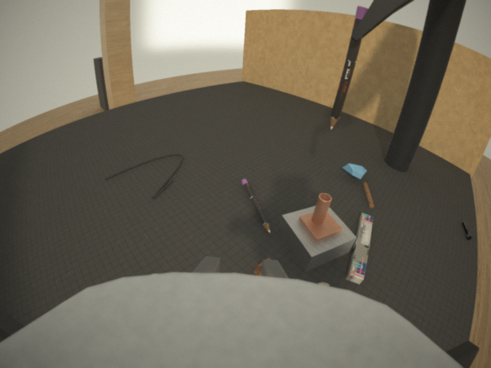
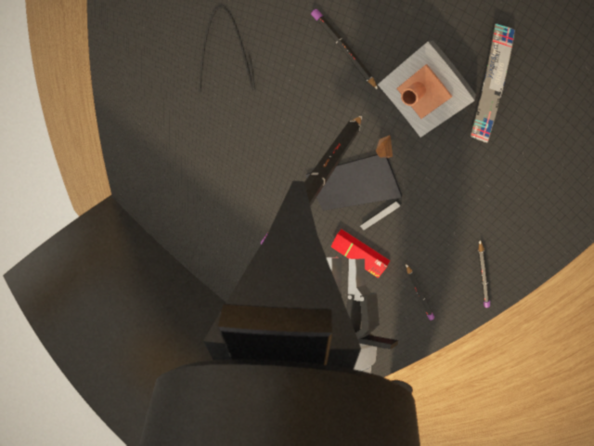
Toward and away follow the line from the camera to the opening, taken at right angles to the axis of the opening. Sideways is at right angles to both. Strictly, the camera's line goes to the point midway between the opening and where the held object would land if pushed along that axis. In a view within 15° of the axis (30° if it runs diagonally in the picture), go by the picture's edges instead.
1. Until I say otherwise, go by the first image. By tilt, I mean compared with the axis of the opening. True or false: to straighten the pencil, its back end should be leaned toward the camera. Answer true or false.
false

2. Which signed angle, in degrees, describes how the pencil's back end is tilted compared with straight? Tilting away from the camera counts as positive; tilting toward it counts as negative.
-10°

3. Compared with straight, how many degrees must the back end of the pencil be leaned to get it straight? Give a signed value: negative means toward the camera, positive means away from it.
+10°

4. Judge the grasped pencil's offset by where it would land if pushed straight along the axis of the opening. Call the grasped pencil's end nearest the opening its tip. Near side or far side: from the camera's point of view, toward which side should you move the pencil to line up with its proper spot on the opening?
Near side

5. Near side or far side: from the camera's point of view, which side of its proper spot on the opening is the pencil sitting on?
Far side

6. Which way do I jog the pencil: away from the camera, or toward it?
toward

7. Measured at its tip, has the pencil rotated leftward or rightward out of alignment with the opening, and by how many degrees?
Leftward, 4°

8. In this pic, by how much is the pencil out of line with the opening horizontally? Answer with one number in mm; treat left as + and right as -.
+15 mm

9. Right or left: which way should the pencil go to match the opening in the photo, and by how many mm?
Right, 15 mm

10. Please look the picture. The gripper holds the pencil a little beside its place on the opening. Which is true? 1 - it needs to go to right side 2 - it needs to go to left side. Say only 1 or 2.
1
